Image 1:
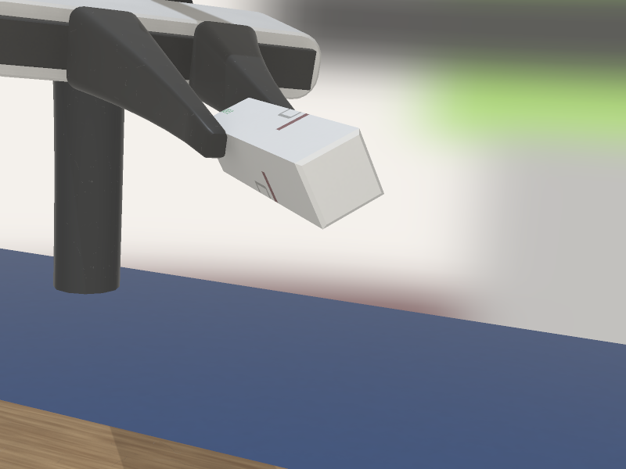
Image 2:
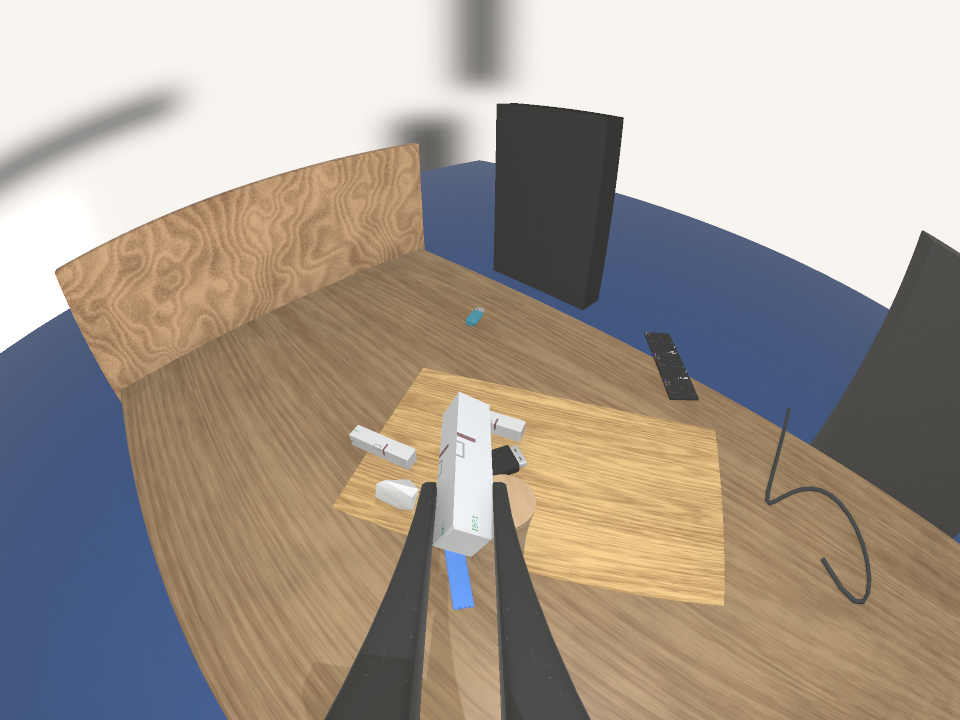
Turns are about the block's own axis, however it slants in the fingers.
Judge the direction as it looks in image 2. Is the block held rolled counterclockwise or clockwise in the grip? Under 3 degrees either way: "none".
Clockwise
